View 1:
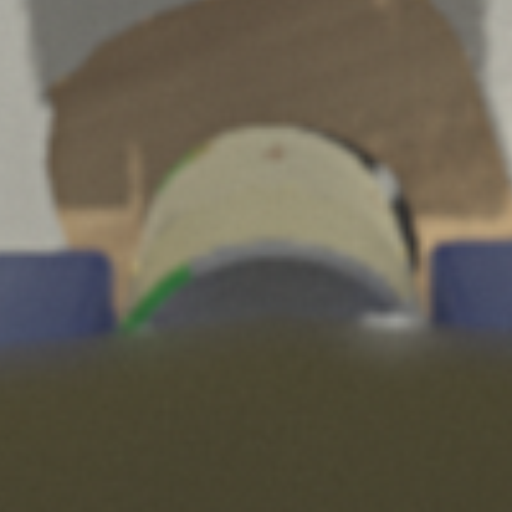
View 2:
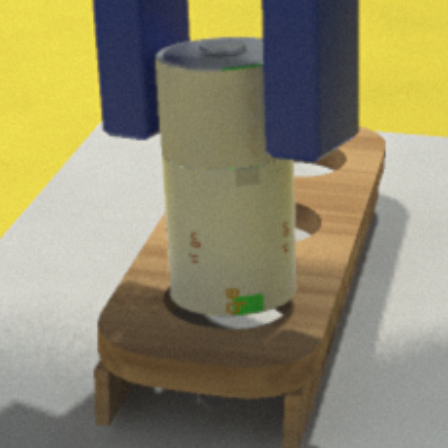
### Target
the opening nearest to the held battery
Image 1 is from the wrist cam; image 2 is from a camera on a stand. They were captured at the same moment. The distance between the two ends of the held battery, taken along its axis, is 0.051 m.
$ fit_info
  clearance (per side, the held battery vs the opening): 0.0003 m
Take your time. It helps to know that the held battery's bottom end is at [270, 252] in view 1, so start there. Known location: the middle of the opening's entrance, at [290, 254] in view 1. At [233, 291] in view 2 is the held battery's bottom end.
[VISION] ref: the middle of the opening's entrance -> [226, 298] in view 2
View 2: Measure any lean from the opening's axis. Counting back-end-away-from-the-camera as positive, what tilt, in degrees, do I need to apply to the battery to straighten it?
-4 degrees
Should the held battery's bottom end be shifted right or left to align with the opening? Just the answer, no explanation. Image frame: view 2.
Left
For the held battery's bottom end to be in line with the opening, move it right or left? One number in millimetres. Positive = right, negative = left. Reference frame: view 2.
-1
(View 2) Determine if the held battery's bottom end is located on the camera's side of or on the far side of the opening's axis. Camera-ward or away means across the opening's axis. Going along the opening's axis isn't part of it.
Camera's side
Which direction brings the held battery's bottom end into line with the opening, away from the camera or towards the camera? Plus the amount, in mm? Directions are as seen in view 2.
Away, 2 mm
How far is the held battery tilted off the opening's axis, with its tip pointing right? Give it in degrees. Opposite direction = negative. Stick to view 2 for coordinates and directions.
4
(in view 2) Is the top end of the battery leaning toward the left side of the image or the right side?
Left side
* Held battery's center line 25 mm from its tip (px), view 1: [271, 317]
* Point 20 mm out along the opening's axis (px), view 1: [276, 300]
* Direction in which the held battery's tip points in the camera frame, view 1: [0.00, -0.23, 0.97]
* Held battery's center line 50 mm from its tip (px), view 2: [223, 51]
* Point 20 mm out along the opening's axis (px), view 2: [228, 210]
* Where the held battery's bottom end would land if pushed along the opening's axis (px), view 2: [233, 302]
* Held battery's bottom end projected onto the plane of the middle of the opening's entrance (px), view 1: [272, 246]
